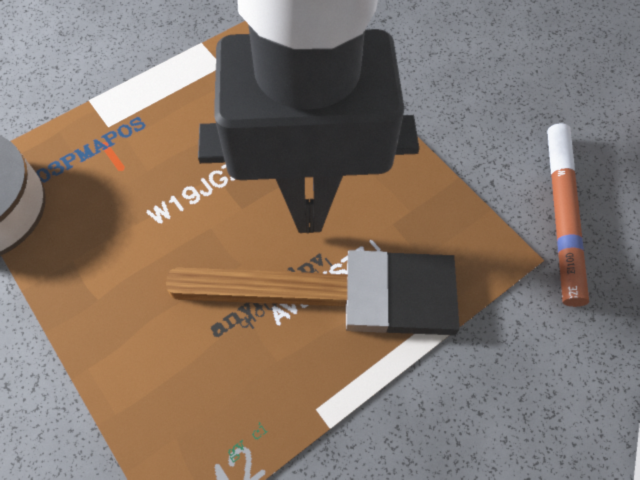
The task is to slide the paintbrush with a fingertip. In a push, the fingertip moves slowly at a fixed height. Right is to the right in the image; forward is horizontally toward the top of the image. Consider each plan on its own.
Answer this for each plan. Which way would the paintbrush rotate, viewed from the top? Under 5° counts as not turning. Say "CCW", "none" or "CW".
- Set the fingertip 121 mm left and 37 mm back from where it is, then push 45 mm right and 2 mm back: none
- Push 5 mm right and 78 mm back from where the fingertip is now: CCW
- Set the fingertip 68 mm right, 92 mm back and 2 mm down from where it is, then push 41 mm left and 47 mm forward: CCW
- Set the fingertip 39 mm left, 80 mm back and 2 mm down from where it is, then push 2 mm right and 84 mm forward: CW
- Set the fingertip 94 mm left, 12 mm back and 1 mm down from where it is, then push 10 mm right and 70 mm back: CCW
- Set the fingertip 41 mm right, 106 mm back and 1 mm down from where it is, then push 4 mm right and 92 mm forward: CCW
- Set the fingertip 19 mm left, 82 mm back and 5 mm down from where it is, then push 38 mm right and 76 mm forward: CW
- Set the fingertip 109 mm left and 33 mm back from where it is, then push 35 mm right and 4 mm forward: none
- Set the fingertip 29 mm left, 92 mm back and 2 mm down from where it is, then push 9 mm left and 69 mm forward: CW
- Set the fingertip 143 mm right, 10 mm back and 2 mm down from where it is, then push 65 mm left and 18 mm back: none
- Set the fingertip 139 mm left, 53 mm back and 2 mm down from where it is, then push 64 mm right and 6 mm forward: none
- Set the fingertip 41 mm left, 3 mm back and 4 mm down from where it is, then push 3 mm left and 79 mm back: CCW
